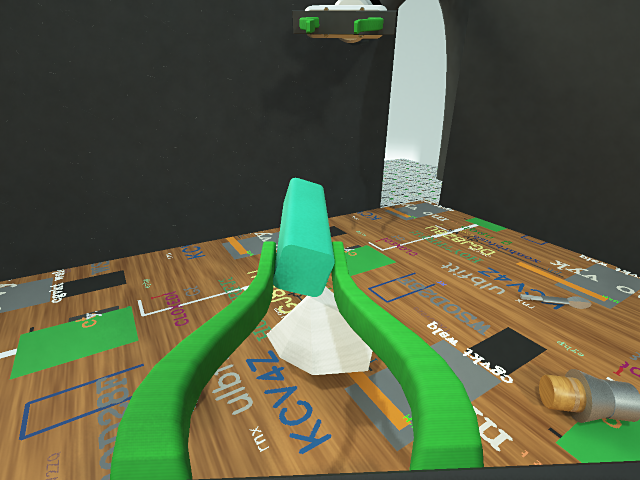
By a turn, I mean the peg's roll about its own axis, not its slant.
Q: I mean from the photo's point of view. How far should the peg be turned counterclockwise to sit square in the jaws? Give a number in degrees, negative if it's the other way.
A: 17
